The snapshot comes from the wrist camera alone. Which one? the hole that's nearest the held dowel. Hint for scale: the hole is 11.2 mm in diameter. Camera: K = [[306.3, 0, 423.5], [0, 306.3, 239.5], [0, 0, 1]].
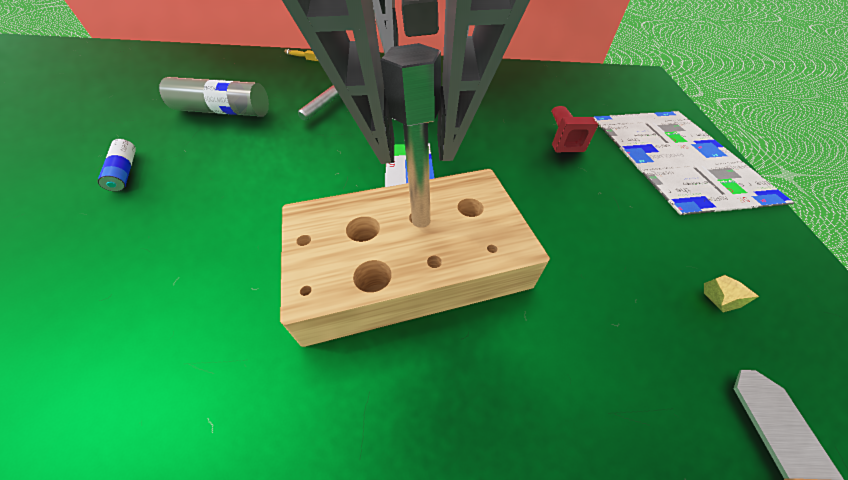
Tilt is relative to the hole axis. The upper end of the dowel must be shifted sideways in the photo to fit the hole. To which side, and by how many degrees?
Right, 2°

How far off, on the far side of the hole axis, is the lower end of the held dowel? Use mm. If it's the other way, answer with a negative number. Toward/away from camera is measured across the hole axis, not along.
-6.5

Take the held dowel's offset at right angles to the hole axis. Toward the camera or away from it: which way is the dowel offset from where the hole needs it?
Toward

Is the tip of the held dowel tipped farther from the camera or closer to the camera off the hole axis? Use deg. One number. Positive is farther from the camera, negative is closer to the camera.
0
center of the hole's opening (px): [418, 217]
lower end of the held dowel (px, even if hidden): [421, 222]
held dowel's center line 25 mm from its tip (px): [419, 187]
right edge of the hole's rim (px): [428, 217]
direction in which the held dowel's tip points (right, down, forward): [0.04, 0.63, 0.77]
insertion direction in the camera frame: [-0.01, 0.63, 0.78]
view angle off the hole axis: 43°
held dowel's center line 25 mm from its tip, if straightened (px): [421, 188]
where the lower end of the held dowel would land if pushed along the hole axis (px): [421, 226]
